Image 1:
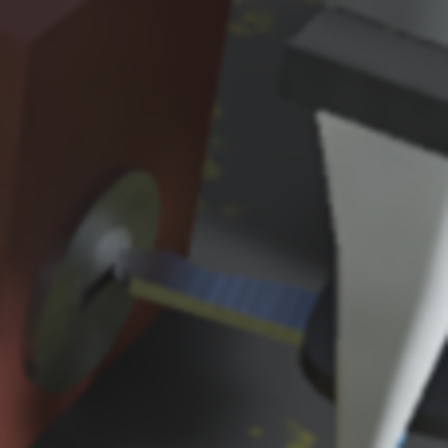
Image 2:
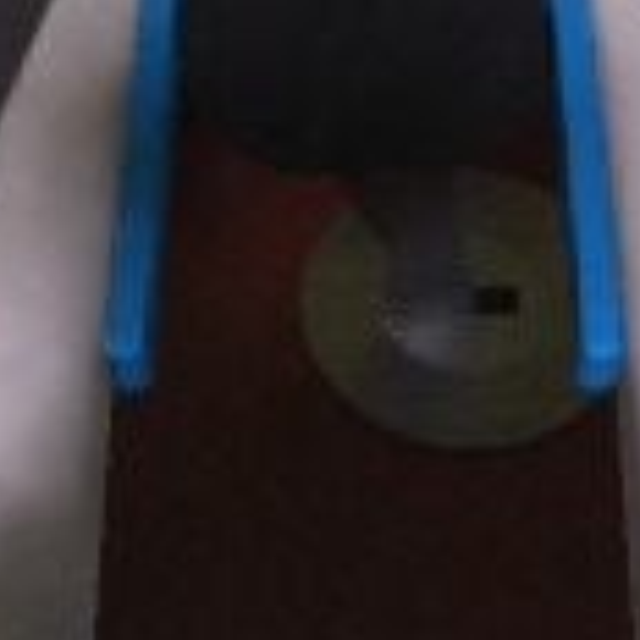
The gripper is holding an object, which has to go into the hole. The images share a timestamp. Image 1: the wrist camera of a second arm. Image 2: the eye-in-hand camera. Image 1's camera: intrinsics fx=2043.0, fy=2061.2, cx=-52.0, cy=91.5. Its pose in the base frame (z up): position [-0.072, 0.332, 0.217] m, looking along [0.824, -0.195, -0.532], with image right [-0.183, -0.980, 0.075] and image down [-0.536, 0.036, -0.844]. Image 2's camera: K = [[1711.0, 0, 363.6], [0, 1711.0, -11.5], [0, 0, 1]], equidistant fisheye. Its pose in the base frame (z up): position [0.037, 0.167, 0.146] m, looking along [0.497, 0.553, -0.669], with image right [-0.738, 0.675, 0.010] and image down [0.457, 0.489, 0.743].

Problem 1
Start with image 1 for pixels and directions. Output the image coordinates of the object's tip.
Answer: (118, 259)
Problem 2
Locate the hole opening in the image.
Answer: (100, 283)
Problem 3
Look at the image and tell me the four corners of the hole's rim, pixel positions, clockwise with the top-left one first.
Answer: (81, 292), (120, 256), (117, 275), (79, 311)
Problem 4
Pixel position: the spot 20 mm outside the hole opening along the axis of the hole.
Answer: (247, 351)
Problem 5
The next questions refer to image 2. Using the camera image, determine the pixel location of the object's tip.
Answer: (430, 318)
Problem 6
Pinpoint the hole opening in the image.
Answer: (466, 301)
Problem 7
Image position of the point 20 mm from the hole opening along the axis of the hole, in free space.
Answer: (488, 166)
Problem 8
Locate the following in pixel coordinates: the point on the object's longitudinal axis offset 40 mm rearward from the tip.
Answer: (357, 16)
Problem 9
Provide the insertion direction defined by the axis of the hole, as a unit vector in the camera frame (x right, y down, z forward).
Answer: [-0.04, 0.67, 0.74]
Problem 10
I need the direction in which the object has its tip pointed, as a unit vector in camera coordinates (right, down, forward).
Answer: [0.16, 0.66, 0.73]
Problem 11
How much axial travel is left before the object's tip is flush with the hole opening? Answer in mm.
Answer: 0 mm
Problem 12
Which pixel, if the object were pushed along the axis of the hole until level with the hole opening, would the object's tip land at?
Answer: (430, 320)
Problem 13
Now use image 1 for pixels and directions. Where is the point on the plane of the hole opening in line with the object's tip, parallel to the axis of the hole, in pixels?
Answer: (115, 257)
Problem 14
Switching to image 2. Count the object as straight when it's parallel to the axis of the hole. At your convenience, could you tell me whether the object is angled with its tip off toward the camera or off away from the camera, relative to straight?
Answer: Away
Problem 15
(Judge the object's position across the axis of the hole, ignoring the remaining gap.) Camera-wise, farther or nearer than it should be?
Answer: Nearer
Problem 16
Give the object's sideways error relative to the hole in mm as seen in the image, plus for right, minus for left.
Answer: -3 mm
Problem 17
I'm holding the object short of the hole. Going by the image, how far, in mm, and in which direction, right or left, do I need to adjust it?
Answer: 3 mm, right
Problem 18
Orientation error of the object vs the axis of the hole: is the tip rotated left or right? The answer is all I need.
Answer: Right
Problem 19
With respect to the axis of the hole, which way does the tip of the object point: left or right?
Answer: Right
